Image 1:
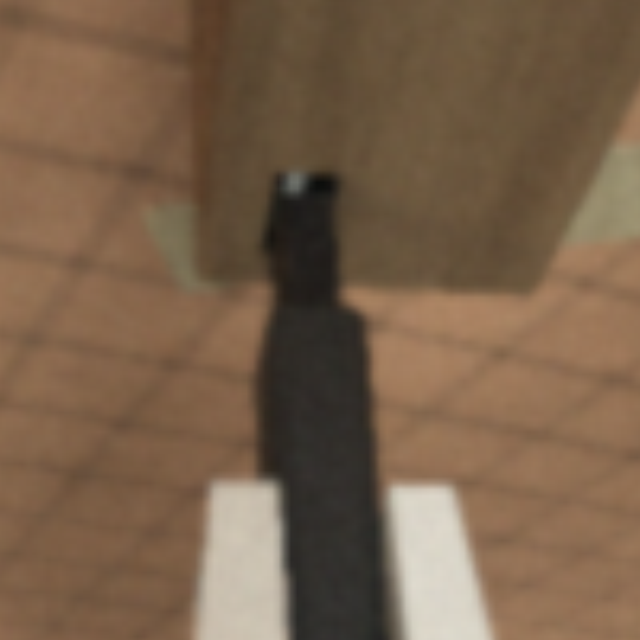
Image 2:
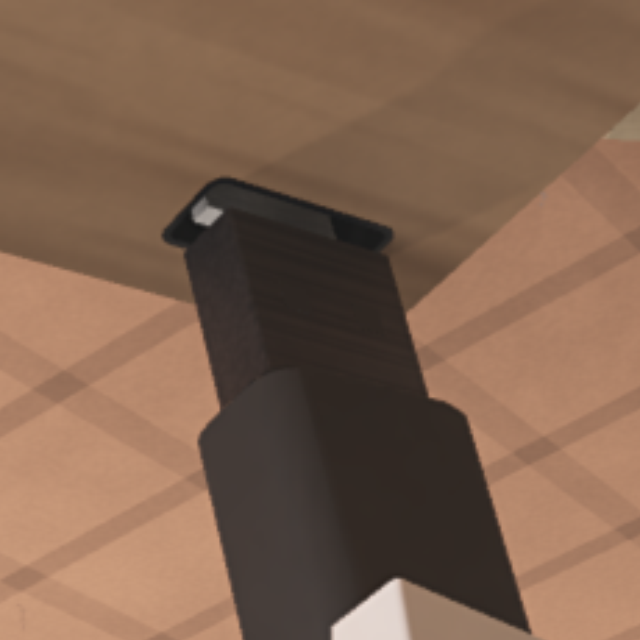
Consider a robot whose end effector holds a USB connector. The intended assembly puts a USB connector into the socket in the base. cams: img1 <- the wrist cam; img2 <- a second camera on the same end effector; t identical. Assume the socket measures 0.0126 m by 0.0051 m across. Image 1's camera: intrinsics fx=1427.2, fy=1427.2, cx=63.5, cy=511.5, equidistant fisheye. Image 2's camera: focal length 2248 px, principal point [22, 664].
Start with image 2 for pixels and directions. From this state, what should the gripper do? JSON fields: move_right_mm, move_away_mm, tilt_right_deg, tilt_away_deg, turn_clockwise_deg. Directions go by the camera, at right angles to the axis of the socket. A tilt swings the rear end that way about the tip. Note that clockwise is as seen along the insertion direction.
{"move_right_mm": -0.1, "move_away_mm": -0.1, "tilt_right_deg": 0, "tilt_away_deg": 0, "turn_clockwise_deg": 0}
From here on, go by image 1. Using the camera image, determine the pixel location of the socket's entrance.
[299, 215]
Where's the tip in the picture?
[300, 228]
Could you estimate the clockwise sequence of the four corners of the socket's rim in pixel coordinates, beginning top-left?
[279, 174], [337, 177], [318, 253], [264, 252]
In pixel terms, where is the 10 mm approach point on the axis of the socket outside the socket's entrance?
[305, 310]
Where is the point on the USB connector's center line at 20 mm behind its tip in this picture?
[312, 427]
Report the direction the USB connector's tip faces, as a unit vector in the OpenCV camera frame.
[0.02, -0.93, 0.38]
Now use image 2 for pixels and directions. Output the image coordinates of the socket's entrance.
[279, 235]
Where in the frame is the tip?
[286, 252]
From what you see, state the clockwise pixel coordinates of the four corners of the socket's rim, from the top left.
[218, 180], [390, 233], [335, 285], [165, 236]
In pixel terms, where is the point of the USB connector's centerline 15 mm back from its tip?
[343, 469]
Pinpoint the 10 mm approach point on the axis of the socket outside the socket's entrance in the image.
[316, 376]
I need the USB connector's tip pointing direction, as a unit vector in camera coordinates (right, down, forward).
[-0.15, -0.87, 0.47]
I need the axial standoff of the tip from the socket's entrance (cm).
0.1
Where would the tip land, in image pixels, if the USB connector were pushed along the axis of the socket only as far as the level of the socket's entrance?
[281, 235]
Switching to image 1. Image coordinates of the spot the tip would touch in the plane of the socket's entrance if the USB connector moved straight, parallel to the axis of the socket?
[299, 217]
